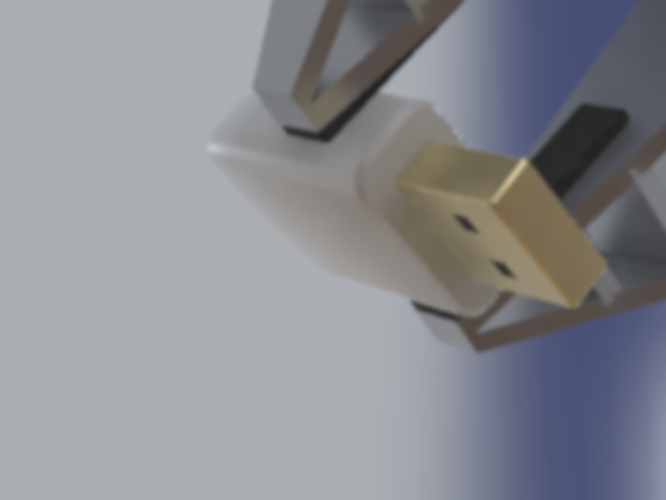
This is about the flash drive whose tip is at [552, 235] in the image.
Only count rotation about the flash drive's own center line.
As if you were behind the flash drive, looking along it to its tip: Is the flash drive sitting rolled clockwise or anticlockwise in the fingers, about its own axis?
clockwise
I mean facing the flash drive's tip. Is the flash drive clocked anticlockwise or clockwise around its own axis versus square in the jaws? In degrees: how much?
anticlockwise, 5 degrees
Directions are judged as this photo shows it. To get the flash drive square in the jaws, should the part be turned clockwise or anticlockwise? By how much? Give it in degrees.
clockwise, 5 degrees
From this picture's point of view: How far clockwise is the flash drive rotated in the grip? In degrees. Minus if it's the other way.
-5
